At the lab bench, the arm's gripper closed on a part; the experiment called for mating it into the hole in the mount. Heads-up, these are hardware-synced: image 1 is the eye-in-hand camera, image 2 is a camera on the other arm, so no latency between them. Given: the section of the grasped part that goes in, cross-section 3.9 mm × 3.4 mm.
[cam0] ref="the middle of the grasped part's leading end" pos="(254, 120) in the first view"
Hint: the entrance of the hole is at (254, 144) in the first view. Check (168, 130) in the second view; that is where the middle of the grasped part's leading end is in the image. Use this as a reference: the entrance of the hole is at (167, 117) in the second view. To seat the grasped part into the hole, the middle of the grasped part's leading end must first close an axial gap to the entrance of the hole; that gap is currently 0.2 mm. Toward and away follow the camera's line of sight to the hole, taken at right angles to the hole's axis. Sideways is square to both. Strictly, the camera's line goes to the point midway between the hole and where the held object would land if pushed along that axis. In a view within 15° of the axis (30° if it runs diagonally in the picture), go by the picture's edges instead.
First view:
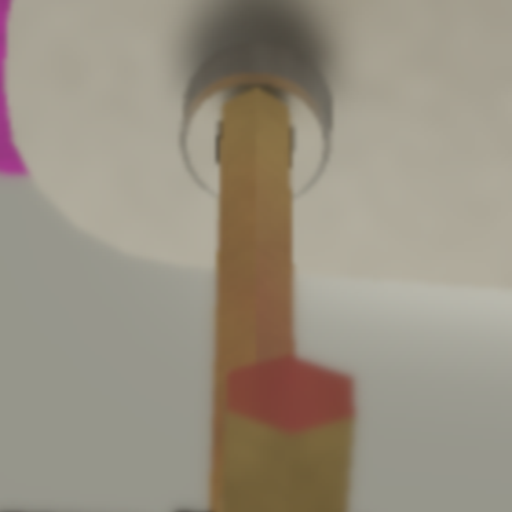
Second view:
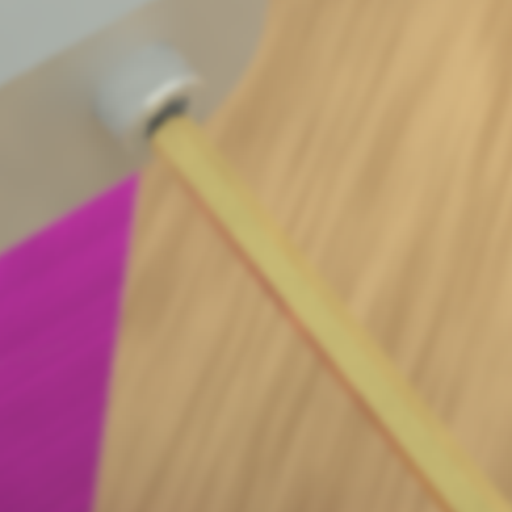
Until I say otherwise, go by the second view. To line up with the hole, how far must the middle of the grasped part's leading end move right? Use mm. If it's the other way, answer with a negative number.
0.6

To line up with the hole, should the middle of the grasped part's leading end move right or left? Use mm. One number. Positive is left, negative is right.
-0.6

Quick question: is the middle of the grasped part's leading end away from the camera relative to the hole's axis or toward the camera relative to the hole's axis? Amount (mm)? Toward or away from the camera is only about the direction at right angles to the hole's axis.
away, 1.4 mm

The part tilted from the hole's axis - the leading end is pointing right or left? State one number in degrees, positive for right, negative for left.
2.4
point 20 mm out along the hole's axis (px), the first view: (233, 352)
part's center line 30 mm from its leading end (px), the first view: (253, 455)
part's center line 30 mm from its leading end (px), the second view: (422, 444)
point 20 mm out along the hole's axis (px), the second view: (342, 313)
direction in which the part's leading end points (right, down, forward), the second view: [-0.52, -0.62, 0.59]
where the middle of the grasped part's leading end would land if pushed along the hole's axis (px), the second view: (166, 128)
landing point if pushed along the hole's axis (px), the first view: (255, 118)
